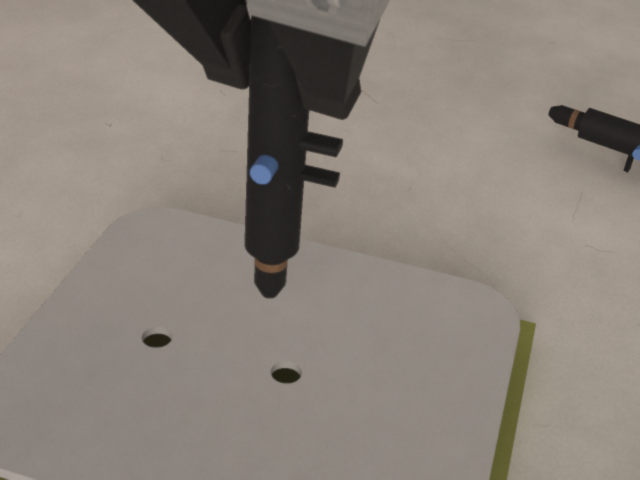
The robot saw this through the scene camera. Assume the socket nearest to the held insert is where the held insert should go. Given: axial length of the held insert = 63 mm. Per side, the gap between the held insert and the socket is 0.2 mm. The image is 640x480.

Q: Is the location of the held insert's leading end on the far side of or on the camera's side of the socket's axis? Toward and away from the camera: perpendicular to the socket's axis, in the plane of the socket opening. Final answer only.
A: camera's side

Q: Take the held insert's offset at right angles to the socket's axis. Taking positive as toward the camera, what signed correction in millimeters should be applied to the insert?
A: -2 mm

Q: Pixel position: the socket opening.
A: (286, 372)

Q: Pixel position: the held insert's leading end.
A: (269, 293)

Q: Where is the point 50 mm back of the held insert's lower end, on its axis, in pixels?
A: (280, 75)

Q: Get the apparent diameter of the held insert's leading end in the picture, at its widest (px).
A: 16 px

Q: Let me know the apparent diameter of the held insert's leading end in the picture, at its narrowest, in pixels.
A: 10 px

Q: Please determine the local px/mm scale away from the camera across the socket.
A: 3.2

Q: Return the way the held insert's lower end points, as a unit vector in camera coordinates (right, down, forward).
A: [-0.07, 0.80, 0.60]

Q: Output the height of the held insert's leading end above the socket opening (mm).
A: 24 mm

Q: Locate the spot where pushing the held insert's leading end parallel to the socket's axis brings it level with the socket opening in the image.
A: (265, 377)
